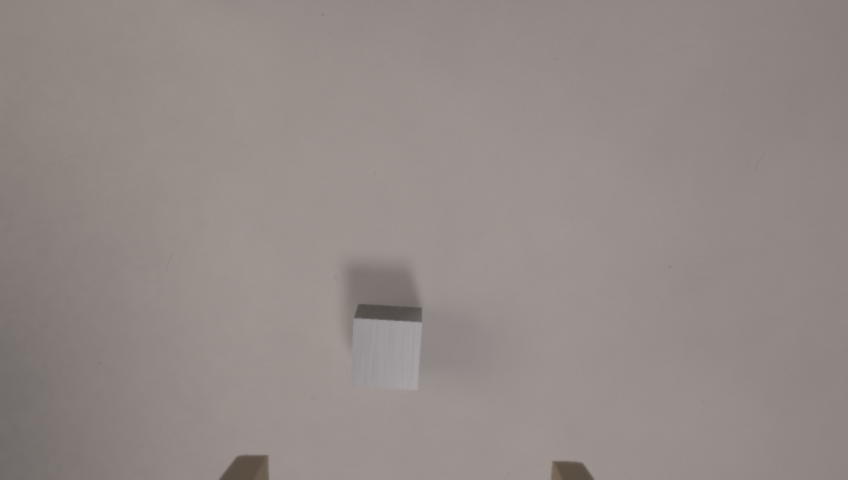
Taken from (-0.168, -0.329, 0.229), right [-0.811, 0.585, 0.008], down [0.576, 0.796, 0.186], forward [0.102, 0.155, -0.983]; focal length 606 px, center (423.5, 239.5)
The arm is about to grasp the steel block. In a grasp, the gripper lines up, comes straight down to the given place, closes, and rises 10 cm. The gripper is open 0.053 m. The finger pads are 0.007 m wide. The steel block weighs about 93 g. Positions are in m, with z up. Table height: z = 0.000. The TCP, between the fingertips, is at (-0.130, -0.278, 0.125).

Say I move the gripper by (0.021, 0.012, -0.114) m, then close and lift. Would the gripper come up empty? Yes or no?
No

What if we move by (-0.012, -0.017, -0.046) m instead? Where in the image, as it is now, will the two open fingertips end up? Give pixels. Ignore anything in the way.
(309, 294) and (516, 299)

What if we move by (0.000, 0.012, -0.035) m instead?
(332, 427) and (546, 432)

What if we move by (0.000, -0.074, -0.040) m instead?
(113, 139) and (340, 145)
